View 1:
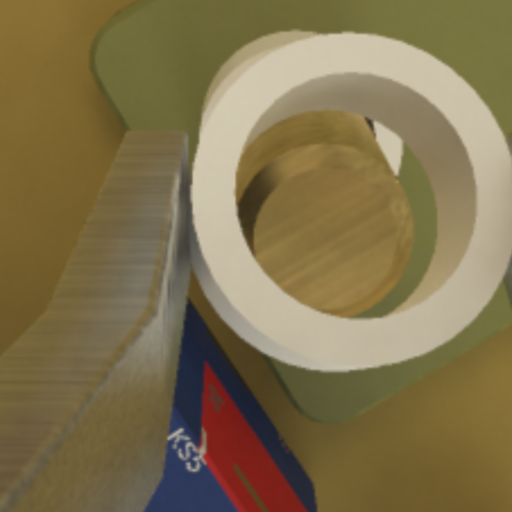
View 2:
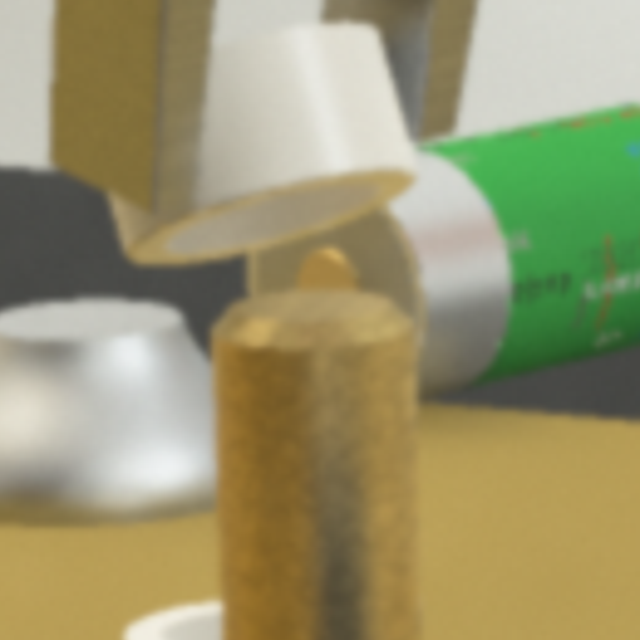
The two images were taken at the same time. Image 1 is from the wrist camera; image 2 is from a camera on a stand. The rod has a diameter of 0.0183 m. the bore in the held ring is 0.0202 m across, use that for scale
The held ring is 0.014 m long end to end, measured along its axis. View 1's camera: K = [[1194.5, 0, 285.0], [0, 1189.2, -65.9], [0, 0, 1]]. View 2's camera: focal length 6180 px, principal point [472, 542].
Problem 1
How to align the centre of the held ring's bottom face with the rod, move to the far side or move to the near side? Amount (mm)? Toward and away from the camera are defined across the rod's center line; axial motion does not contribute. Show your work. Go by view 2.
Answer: View 2: leading end at [273, 218], rod at [311, 305]
View 1: leading end at [331, 216], rod at [325, 238]
Let g be the gap along the axis, d the offset away from view 2's camera, and s the offset to the right in view 2
s ≈ -3.1 mm
In view 2 it looks 8.0 mm out along the axis: 0.98 g + 0.2 d = 8.0
In view 1 it looks 1.1 mm across the axis (right is positive): 0.85 d + 0.53 s = 1.1
Solving: g = 7.5 mm, d = 3.2 mm
Answer: 3.2 mm to the near side

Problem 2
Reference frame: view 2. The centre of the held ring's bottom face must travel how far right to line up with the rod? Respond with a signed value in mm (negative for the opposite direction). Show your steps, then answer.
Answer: Leading end at [273, 218], rod at [311, 305]
Gap along the axis ≈ 7.5 mm
Pushed straight on, it lands at [276, 299]
Its miss has a component of 35.0 px left
Scale that way ≈ 11.13 px/mm
Offset = 35.0 / 11.13 = 3.1 mm
Answer: 3.1

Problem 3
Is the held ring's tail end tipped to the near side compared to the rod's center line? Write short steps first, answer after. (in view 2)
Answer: If it were straight, the held ring would be seen about 79° from end-on
It's seen about 100° from end-on
Its tail end leans 100 - 79 = 21° to the far side, so its leading end points to the near side
Answer: No
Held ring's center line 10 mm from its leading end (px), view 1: [349, 198]
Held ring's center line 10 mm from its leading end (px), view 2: [243, 113]
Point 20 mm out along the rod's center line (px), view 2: [304, 86]
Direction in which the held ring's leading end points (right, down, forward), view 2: [0.27, 0.96, -0.12]
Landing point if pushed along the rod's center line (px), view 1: [325, 194]

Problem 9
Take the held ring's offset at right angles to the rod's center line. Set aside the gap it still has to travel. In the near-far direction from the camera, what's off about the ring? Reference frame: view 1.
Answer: It's too near the camera.

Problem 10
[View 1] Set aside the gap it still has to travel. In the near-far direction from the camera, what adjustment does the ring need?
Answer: Move it farther from the camera.
